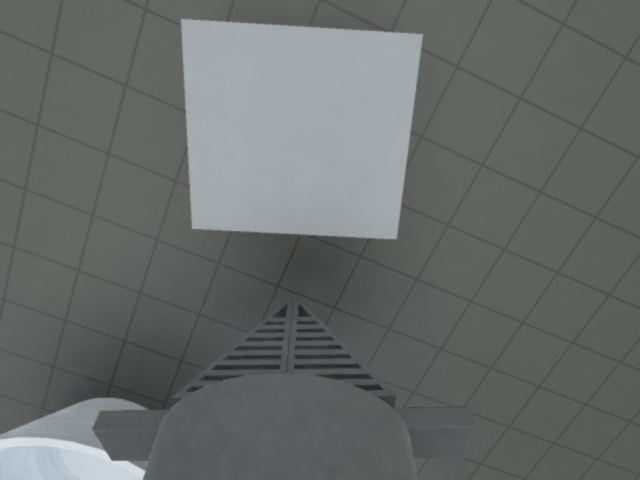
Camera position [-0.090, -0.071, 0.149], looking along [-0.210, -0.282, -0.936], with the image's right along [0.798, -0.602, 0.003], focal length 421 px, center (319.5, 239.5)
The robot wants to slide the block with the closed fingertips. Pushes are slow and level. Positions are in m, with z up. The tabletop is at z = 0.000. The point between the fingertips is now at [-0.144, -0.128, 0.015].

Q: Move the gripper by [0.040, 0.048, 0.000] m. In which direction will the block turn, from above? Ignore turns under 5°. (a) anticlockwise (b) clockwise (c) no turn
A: c

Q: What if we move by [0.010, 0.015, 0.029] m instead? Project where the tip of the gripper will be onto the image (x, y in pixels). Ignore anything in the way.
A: [282, 309]

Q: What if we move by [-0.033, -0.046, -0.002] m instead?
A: [299, 427]

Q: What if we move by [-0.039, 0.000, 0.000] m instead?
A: [212, 365]

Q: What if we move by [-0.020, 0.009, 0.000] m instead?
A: [235, 322]

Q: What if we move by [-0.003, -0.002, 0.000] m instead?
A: [290, 320]

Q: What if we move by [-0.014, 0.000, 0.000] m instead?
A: [262, 331]
